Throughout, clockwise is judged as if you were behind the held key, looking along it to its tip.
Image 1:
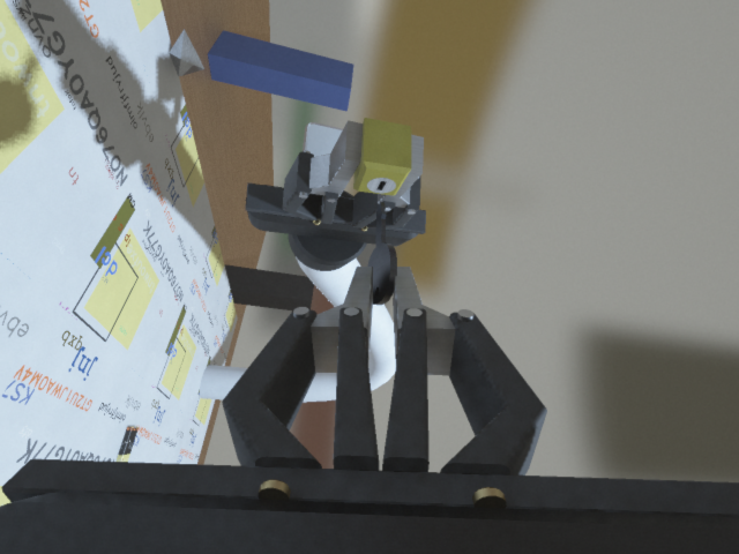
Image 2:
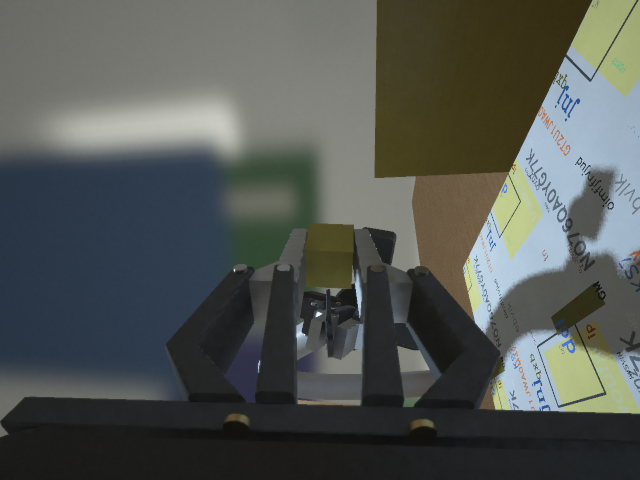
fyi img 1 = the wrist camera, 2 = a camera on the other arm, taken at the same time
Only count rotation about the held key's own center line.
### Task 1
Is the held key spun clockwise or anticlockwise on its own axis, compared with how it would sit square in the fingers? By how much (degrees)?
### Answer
Clockwise, 23.9°
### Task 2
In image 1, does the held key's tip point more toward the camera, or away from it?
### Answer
Away
